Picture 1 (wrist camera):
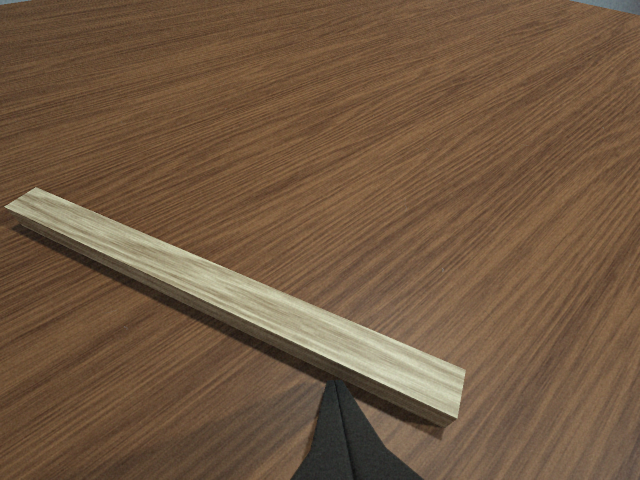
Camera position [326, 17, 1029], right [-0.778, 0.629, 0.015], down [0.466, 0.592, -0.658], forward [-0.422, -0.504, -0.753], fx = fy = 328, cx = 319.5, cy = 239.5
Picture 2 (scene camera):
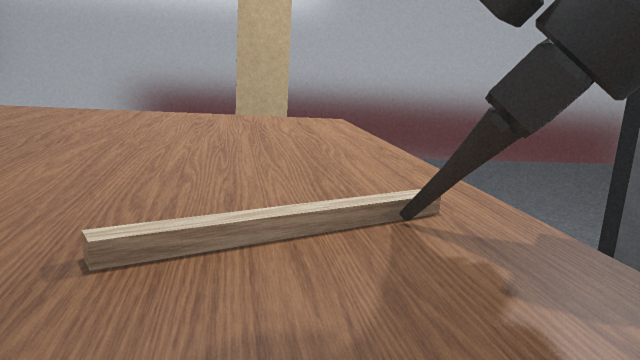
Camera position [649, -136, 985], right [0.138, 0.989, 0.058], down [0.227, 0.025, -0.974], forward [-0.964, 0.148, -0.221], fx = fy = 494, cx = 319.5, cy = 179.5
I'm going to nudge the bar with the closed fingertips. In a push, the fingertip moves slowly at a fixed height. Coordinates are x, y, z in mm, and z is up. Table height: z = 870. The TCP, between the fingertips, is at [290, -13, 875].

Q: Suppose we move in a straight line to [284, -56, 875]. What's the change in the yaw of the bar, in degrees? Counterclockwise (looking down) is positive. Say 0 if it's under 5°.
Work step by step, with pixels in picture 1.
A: The push goes from [334, 389] to [288, 314].
In picture 1, it goes mostly up.
The center of mass is at [197, 282]. Projected to the push's height, it's at [199, 286].
The push's line passes right of the center of mass.
Pushing up, right of the center of mass, turns it counterclockwise.
Answer: 8

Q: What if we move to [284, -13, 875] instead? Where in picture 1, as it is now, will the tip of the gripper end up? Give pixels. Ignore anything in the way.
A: [344, 381]

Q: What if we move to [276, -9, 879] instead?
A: [363, 374]

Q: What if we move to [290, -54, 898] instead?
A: [278, 299]

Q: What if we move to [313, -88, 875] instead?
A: [209, 301]

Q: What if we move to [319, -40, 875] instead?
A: [245, 384]
